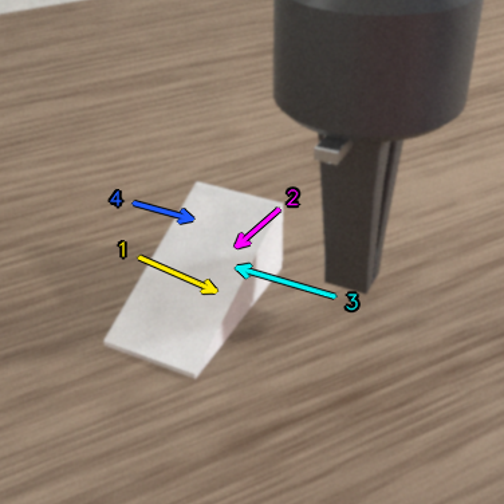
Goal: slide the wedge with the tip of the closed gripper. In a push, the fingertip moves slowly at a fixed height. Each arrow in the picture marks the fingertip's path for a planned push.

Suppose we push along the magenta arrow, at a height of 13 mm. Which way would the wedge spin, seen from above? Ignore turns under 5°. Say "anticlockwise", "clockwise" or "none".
none
